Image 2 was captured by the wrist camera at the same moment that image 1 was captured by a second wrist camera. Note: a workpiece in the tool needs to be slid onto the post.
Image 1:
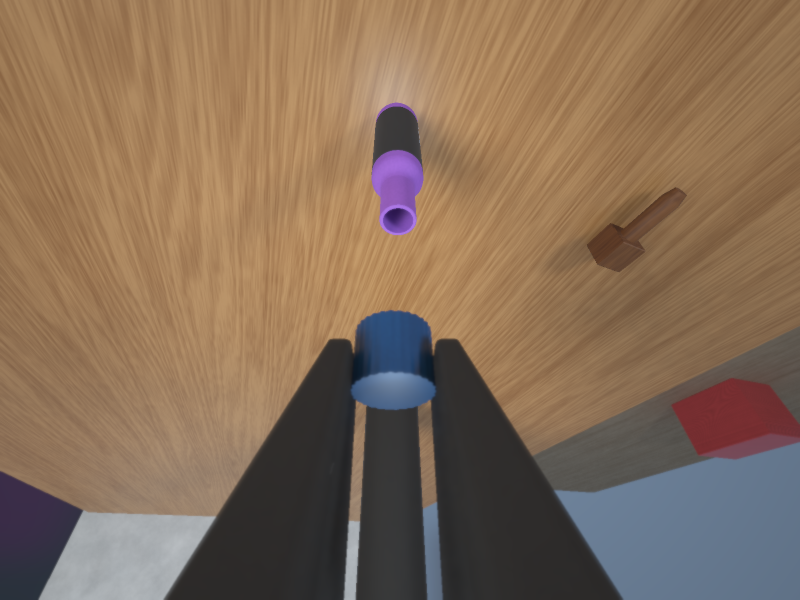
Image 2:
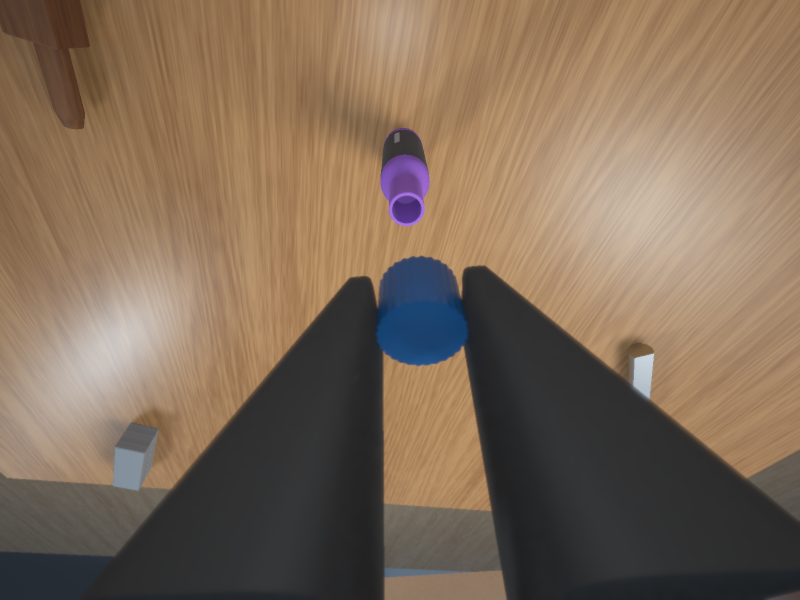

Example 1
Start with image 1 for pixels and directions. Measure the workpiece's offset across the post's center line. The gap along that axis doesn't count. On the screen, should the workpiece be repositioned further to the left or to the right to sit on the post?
It should be repositioned further to the right.
